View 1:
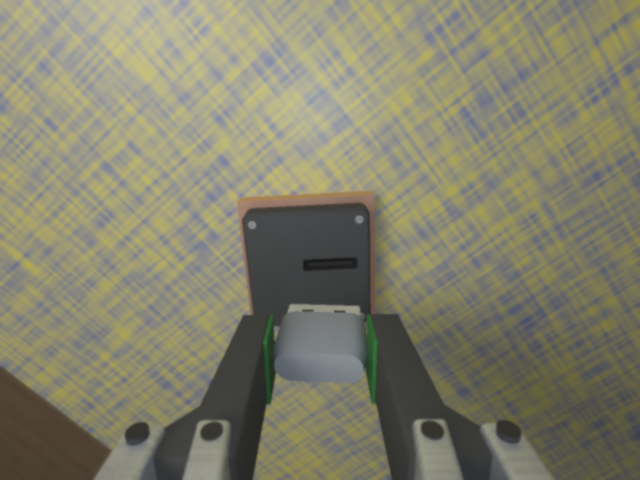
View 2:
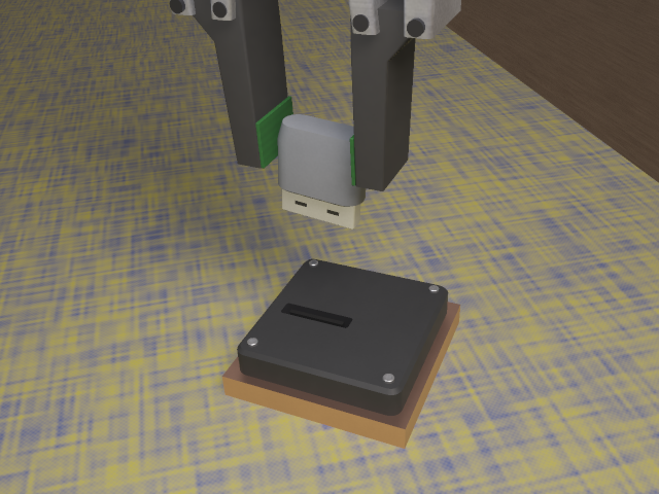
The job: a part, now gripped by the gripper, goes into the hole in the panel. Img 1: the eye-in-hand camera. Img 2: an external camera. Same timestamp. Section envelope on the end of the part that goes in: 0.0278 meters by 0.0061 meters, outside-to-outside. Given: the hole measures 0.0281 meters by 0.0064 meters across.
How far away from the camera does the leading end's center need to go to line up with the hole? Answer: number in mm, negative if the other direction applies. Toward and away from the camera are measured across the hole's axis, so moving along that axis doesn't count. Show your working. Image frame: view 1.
View 1: leading end at [324, 311], hole at [330, 264]
View 2: leading end at [320, 215], hole at [316, 315]
Let g be the gap along the axis, d the offset away from view 1's camera, and s the offset to the right in view 1
s ≈ -3.8 mm
In view 1 it looks 18.6 mm out along the axis: 0.41 g + 0.91 d + 0.02 s = 18.6
In view 2 it looks 34.5 mm out along the axis: 0.78 g + 0.56 d + 0.27 s = 34.5
Solving: g = 45.5 mm, d = 0.0 mm
So: 0.0

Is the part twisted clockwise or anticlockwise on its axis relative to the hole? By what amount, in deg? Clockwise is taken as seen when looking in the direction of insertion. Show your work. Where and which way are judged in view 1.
Across its leading end, its midline runs from [289, 310] to [359, 312]
Matched to the hole, that would run from [290, 311] to [359, 311]
So it's rolled about 2° clockwise
So: 2° clockwise

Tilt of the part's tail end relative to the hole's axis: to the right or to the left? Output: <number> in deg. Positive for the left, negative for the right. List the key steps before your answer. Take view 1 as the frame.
Leading end at [324, 311]
30 mm back along its center line: [319, 360]
If it were straight, that would be at [326, 360]
The difference has a component of 7.2 px to the left
At about 3.11 px/mm, that's 7.2 / 3.11 = 2.3 mm
Its tail end leans asin(2.3 / 30) = 4° that way, so its leading end points to the right
So: 4
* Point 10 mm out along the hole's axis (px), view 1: [331, 272]
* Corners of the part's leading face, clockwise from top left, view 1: [289, 303], [360, 305], [359, 319], [290, 317]
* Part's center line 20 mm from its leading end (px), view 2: [321, 164]
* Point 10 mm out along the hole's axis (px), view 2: [315, 294]
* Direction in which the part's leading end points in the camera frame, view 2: [-0.03, 0.82, 0.57]
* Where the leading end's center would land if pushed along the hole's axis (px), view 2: [325, 316]
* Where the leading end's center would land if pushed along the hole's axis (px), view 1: [322, 265]
